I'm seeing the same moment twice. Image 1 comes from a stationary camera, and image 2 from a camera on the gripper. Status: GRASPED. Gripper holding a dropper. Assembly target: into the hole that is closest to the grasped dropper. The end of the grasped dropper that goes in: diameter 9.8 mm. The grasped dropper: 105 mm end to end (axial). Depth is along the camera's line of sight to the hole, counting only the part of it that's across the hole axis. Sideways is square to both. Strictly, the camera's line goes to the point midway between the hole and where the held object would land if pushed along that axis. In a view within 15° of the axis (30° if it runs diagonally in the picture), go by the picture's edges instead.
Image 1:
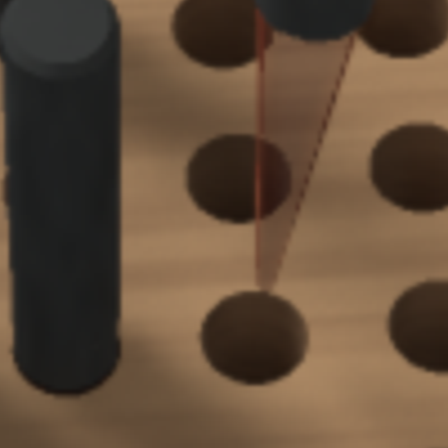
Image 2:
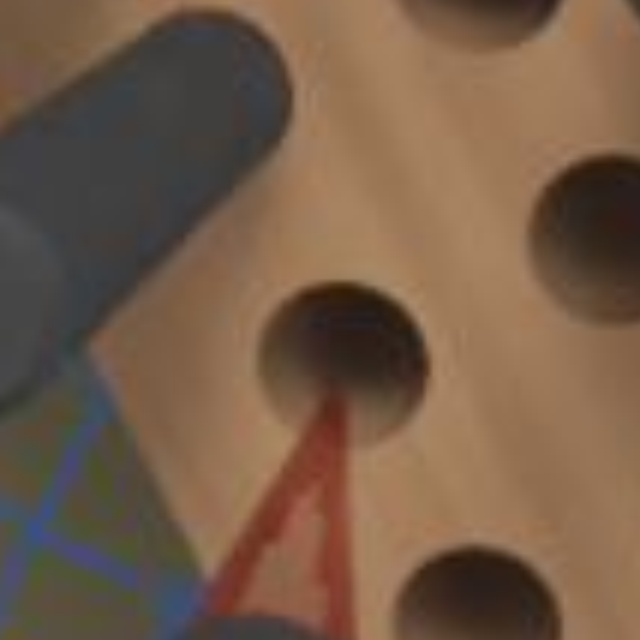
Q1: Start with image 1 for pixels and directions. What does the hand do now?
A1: Tilt the dropper's back end 3° left and 4° towards the camera, pivoting on its leading end. Move the dropper 0.7 mm left and 0.7 mm towards the camera. Then push it straight in.
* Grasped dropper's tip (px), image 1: (264, 283)
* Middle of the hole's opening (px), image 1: (254, 337)
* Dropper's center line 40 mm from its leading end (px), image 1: (305, 41)
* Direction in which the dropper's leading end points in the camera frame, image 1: [-0.06, 0.55, 0.83]
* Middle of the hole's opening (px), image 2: (342, 365)
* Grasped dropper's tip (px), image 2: (331, 414)
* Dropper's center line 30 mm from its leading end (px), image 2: (285, 590)
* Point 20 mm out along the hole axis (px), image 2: (290, 452)
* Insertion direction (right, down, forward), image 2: [0.04, -0.18, 0.98]
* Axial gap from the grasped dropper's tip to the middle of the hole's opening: 10.0 mm
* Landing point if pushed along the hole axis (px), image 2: (355, 372)
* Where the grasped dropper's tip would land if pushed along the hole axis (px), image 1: (261, 332)
